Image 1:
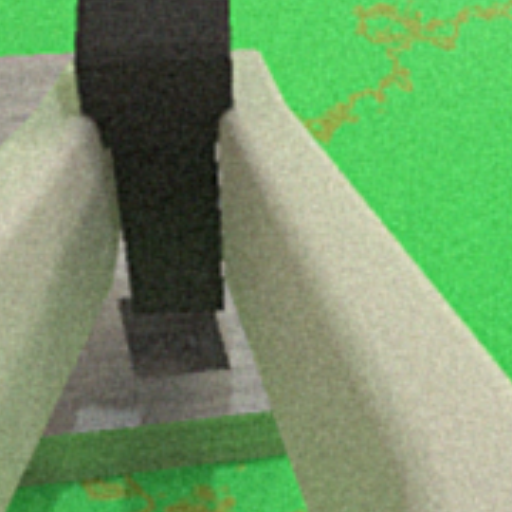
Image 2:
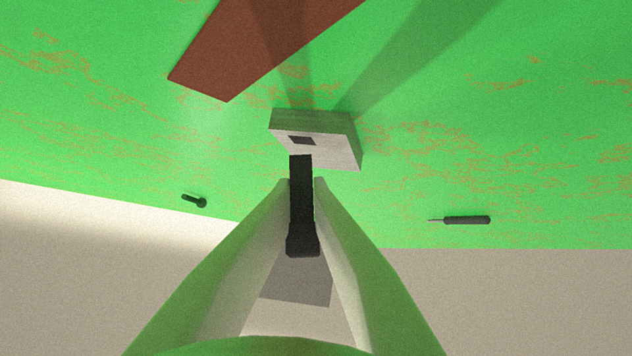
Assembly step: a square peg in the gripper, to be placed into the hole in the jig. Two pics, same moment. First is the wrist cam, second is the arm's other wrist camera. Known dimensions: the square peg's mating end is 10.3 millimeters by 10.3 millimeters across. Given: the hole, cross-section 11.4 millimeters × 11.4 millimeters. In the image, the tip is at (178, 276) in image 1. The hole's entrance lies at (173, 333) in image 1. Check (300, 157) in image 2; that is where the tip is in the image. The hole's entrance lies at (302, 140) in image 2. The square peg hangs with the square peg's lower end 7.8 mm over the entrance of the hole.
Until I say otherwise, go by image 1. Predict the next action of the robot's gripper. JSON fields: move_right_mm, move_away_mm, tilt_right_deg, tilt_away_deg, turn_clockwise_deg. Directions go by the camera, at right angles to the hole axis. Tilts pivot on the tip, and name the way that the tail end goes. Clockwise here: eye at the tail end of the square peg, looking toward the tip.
{"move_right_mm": 0.9, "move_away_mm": -2.2, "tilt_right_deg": 11, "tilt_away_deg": 5, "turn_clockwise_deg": -12}
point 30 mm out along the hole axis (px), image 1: (214, 164)
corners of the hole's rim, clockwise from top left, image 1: (116, 298), (209, 289), (231, 369), (135, 379)
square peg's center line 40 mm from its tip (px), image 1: (155, 35)
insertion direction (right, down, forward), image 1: [-0.17, 0.70, 0.69]
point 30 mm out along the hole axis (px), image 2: (291, 203)
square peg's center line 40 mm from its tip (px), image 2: (303, 244)
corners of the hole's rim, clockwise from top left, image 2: (287, 135), (311, 137), (316, 145), (294, 143)
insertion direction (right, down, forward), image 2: [0.16, -0.96, 0.22]
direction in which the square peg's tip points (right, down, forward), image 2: [-0.04, -0.96, 0.27]
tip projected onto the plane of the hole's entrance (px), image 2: (303, 142)
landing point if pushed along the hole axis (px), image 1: (169, 316)
